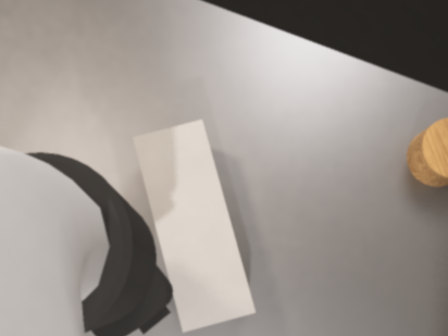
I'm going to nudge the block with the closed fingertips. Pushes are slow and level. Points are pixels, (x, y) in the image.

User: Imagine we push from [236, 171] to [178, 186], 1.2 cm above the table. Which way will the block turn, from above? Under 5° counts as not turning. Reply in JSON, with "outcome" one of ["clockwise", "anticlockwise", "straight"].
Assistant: {"outcome": "anticlockwise"}
